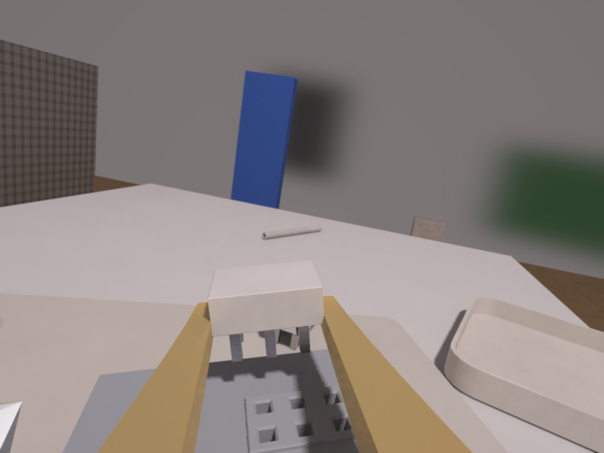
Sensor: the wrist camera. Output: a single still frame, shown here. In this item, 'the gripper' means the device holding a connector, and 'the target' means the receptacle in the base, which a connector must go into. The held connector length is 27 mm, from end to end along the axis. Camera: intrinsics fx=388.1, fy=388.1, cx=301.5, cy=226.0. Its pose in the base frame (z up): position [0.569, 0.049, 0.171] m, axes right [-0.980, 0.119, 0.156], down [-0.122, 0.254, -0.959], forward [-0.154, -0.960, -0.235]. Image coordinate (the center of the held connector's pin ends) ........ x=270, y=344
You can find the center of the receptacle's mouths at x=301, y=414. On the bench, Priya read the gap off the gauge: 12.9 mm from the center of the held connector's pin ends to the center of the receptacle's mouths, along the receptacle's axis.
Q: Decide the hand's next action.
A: Swing the connector's rear end 3° right, pivoting on its leading end. Roll it 4° counterclockwise, as seen from its rear end. Shift the connector 10.5 mm right and 21.1 mm toward the camera. Then push it straight in.
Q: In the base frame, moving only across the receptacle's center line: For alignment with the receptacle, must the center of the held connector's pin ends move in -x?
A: Yes
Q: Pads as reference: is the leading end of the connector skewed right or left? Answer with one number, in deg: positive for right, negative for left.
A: +3
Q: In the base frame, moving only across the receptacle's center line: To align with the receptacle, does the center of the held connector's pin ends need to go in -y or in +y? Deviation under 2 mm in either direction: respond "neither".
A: +y
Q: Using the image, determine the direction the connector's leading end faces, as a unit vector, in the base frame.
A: [-0.21, -0.01, -0.98]
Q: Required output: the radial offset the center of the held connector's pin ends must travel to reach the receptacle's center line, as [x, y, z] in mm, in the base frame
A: [-8.9, 21.8, 1.2]
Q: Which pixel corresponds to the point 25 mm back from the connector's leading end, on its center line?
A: x=265, y=282
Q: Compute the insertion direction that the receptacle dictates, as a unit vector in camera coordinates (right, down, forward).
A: [0.00, 0.96, 0.27]
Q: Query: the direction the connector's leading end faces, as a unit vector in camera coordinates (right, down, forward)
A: [0.06, 0.96, 0.27]
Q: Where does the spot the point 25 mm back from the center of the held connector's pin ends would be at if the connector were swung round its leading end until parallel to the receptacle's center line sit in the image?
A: x=269, y=282
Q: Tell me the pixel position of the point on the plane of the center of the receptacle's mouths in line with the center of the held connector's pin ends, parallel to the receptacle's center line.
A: x=271, y=374
